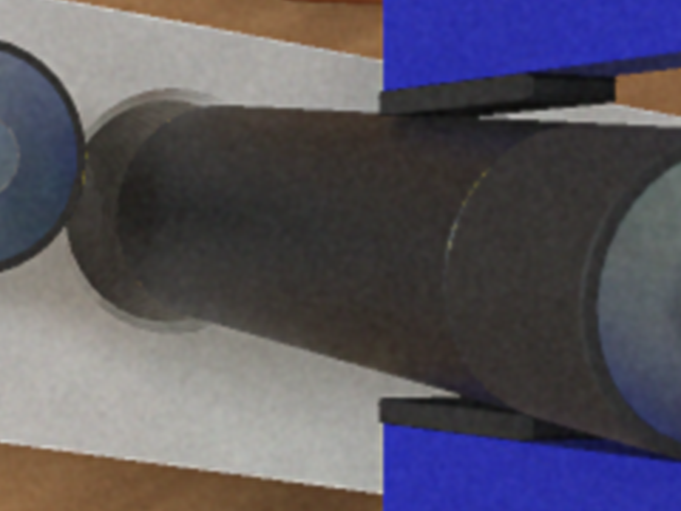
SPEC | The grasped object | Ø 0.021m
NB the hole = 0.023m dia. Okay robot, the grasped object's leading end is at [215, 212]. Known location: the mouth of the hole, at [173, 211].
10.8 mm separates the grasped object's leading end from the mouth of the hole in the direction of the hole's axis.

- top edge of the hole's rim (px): [172, 99]
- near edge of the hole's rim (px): [69, 212]
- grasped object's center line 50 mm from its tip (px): [532, 265]
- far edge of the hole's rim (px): [275, 209]
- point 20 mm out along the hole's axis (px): [267, 209]
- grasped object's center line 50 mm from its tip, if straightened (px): [533, 209]
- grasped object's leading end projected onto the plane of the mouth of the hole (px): [167, 212]

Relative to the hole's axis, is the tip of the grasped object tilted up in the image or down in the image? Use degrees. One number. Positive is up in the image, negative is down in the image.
5

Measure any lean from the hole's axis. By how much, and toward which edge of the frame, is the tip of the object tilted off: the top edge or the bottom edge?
5° toward the top edge

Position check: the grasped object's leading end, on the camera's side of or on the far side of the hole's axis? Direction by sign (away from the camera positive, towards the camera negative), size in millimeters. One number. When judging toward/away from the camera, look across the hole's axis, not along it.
-0.7

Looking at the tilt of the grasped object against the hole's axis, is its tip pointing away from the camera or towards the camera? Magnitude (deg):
0°
